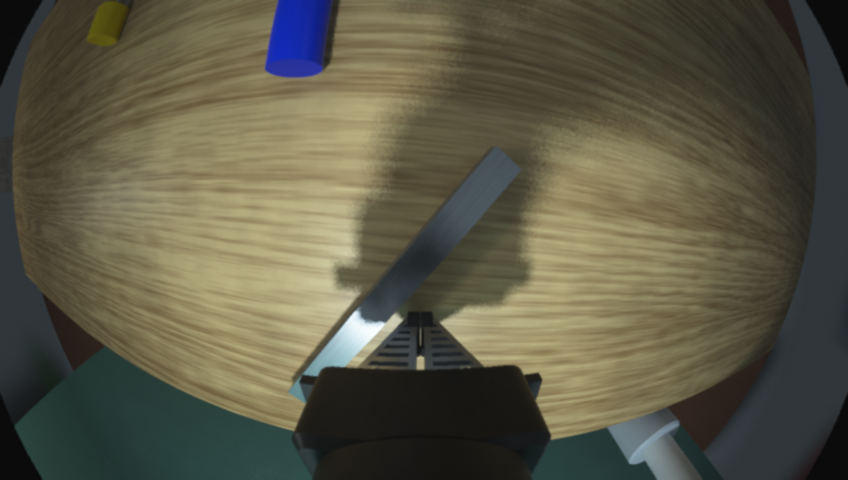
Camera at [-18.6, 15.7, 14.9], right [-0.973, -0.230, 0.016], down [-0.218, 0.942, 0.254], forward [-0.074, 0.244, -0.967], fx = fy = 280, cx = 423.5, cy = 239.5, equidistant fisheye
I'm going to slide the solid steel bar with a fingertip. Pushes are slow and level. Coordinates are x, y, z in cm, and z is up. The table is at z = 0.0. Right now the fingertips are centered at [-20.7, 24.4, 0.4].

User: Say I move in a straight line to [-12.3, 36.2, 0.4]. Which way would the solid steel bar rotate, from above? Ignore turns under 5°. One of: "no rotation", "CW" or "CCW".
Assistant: no rotation
